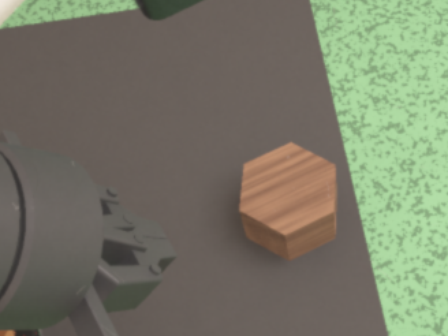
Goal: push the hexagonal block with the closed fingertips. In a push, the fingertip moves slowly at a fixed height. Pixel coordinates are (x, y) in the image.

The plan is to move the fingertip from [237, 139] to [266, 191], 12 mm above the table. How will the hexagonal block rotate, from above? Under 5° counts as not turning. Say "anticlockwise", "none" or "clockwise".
anticlockwise
